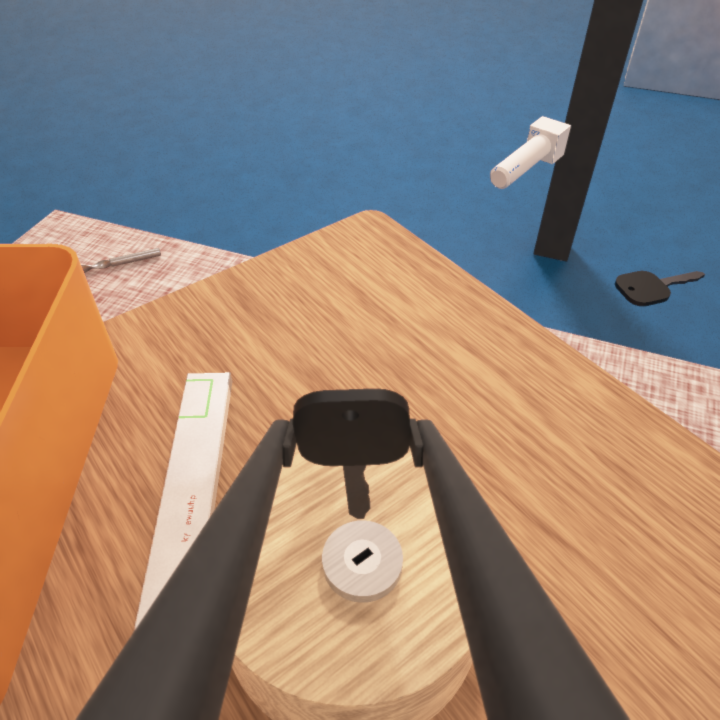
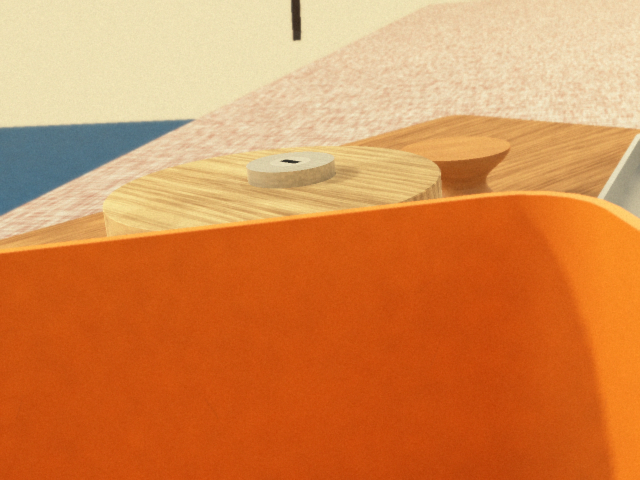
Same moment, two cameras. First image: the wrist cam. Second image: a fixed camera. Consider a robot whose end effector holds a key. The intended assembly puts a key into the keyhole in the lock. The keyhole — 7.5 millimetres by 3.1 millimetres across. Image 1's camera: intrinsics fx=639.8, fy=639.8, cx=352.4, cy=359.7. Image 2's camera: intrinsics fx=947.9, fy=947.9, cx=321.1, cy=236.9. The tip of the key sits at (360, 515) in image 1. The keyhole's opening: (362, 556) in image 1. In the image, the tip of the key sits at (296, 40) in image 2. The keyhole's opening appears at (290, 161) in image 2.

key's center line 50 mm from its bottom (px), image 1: (351, 416)
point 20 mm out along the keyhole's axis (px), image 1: (362, 527)
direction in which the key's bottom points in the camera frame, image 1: [0.06, 0.65, 0.76]
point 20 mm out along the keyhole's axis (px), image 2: (283, 98)
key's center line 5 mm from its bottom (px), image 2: (296, 23)
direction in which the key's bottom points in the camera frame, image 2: [0.03, 0.94, 0.33]
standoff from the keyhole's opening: 37.2 mm
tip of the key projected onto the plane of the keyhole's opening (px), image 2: (308, 160)
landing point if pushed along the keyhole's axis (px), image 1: (360, 572)
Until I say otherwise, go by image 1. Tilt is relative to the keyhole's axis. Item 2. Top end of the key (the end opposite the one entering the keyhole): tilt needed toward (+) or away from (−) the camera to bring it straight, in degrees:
-3.2°
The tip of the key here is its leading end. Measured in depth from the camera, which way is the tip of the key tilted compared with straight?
Away from the camera
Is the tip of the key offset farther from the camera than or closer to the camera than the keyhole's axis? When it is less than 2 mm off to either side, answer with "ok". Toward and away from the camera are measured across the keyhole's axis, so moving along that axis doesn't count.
closer
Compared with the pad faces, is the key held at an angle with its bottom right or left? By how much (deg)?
right, 3.2 deg
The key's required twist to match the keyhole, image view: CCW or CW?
CCW
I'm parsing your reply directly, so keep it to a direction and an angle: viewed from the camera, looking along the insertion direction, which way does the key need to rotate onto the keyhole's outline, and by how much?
counterclockwise 37.4°
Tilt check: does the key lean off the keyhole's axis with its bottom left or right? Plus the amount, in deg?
right, 2.8 deg
